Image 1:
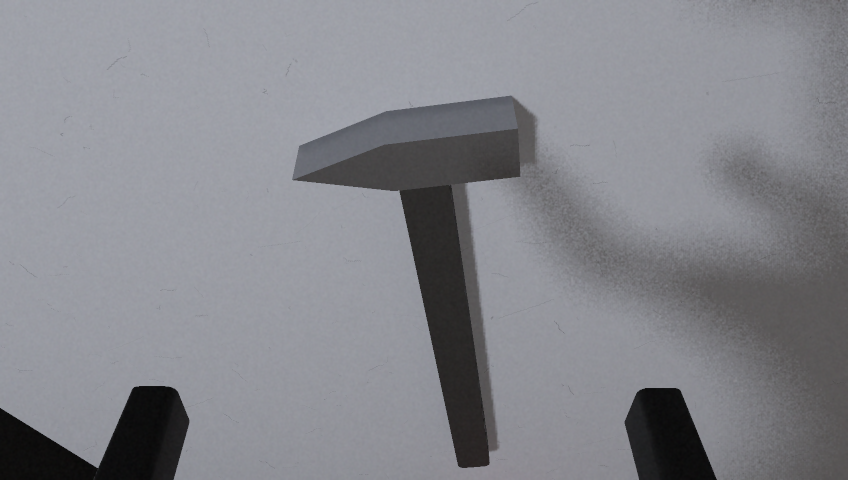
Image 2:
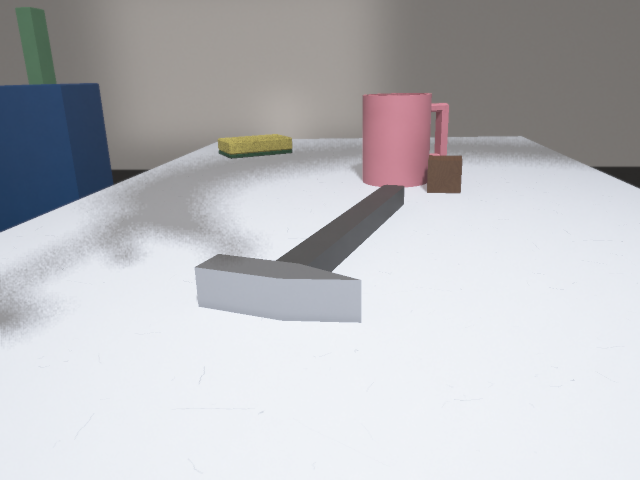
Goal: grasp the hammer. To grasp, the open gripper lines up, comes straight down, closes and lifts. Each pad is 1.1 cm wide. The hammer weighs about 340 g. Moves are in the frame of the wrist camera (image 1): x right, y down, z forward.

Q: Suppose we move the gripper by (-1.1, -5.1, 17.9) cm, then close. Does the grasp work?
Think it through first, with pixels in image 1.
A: Open fingertips: (308, 182) and (477, 184)
Their height above the table: 0.7 cm
Way in: clear.
The fingers overlap it by 1.0 cm from their tips.
Width at the pads: 2.0 cm
Once gripped, the pads press on it about 5° from head-on.
Weight: about 340 g
Center of mass: (431, 184), 0.3 cm horizontally from the middle of where it's gripped
The pads can hold that.
Answer: Yes

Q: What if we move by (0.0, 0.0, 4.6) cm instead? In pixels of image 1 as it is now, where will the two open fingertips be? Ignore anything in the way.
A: (255, 356) and (568, 357)

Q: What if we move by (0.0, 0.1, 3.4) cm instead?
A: (240, 374) and (581, 375)

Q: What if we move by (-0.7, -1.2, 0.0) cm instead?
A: (140, 329) and (587, 331)

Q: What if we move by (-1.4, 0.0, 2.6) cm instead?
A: (158, 374) and (518, 375)

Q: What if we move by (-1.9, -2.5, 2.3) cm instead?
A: (126, 248) and (496, 251)

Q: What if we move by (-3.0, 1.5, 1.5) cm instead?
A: (46, 469) and (441, 469)

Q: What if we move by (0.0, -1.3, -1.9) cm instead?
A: (132, 342) and (674, 344)
